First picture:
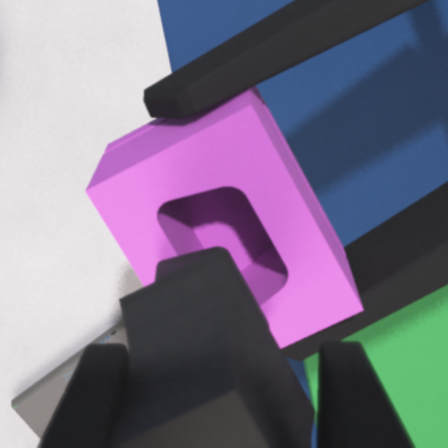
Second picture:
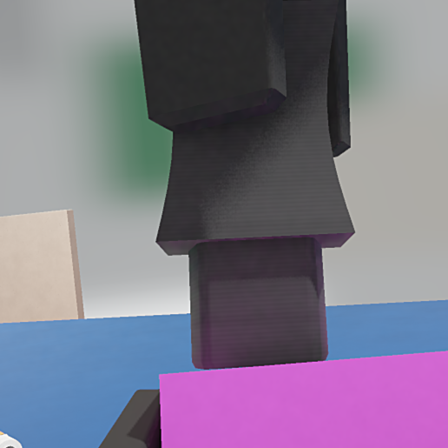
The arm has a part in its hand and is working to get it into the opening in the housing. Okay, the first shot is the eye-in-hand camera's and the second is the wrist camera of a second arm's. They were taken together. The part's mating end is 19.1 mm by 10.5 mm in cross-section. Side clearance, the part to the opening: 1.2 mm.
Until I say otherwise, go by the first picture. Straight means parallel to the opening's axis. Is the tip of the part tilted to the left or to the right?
The tip is tilted to the left.

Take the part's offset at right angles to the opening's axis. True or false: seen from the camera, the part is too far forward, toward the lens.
False

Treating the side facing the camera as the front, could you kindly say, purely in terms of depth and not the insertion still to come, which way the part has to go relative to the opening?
Toward the front

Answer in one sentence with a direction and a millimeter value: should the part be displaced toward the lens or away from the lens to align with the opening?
It should be displaced 7.5 mm toward the lens.

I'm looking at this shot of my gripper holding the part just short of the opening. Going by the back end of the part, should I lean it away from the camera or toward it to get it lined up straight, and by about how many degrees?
Away from the camera, 2°

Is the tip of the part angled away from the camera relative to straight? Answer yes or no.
yes

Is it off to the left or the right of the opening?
left

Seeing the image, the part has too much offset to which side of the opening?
The left
